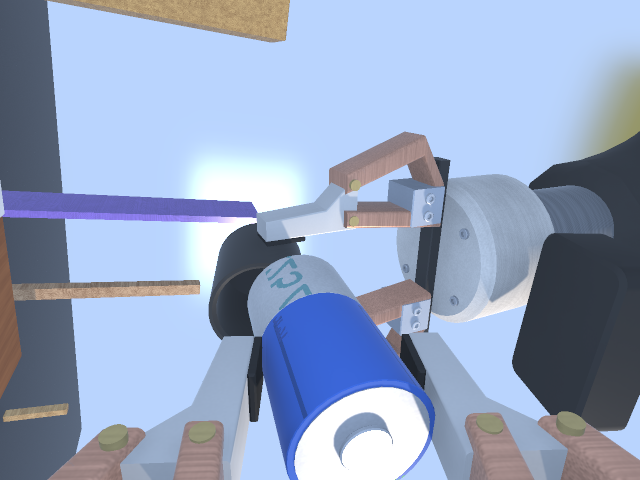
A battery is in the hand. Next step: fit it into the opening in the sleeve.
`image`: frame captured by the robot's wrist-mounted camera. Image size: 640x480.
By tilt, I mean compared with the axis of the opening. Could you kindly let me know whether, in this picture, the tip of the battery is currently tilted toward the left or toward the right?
The tip is tilted toward the left.
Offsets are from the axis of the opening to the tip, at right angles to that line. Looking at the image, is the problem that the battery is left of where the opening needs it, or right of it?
It's right of it.
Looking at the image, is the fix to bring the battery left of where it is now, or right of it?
The fix is to bring it left.
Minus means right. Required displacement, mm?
12.4 mm
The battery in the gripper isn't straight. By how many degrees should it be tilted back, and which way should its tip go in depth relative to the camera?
2°, tip away from the camera
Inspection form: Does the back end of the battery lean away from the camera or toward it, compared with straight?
The back end leans 2° away from the camera.
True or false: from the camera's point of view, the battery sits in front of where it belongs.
True
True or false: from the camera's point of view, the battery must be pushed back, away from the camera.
True
